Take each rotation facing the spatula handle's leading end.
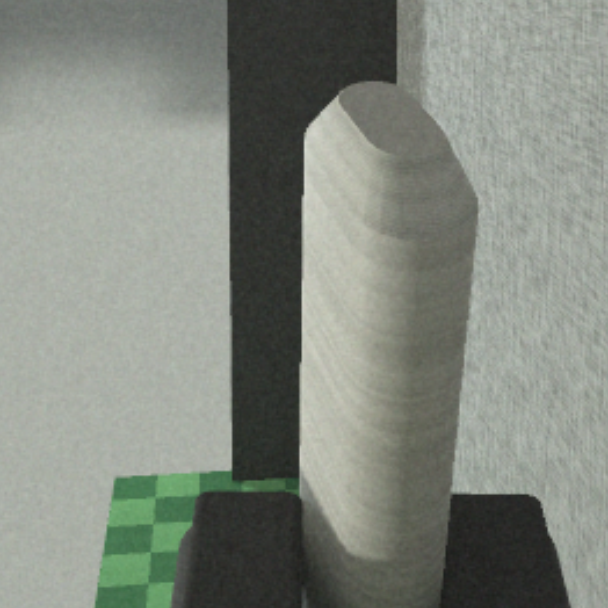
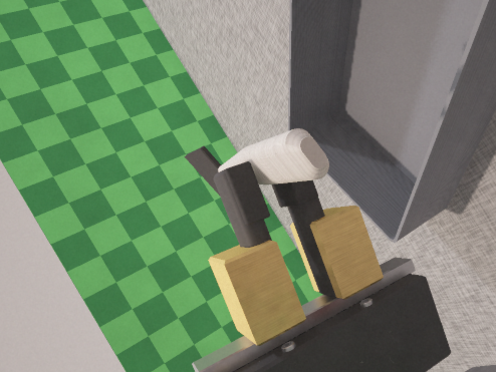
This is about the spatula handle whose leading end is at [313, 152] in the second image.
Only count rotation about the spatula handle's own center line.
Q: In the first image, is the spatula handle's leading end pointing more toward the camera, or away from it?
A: Toward

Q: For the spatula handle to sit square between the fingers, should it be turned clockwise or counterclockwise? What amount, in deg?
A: Clockwise, 21 degrees

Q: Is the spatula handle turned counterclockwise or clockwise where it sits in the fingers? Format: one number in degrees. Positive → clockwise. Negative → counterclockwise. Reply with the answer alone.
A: -21
